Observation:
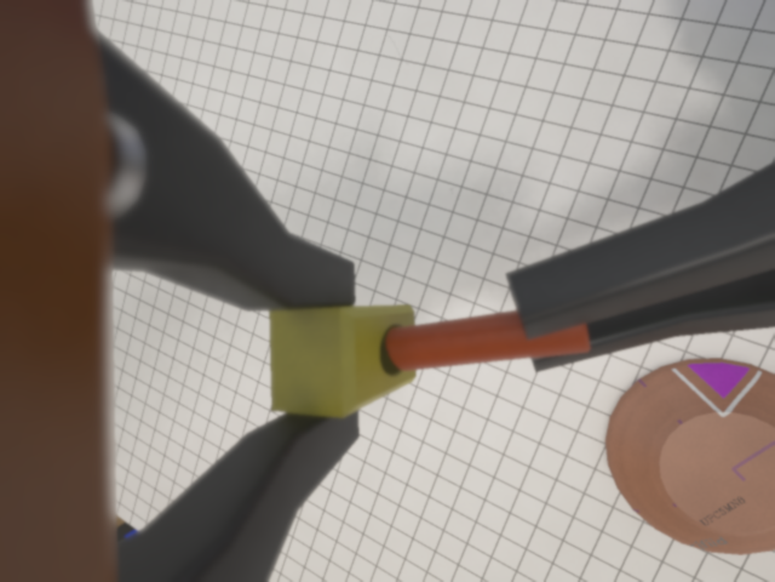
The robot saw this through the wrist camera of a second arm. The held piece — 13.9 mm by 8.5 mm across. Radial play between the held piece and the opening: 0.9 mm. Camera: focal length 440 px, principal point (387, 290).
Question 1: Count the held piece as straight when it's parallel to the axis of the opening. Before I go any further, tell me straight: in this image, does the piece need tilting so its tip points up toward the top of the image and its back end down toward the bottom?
Yes

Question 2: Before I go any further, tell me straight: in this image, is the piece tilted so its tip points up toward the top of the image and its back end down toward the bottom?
No

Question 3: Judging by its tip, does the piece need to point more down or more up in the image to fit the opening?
up

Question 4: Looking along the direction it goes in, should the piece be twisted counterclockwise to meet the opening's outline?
Yes.

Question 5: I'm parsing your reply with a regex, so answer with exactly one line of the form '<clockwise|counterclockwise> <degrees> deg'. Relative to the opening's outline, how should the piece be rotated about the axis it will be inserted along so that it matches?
counterclockwise 22 deg

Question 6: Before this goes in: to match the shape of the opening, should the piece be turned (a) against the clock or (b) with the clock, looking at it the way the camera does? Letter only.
a
